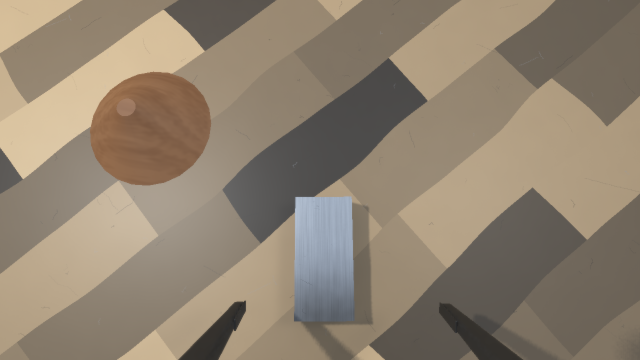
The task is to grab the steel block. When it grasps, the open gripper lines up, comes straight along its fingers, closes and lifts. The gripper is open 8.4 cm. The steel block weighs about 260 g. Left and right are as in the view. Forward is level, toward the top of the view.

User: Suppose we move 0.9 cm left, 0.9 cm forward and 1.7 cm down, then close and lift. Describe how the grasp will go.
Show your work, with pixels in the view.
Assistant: Open fingertips: (235, 282) and (407, 283)
Their height above the table: 2.7 cm
Way in: clear.
Between the pads: nothing. They close 0.9 cm short of it.
Answer: The fingers miss it, and close on air.
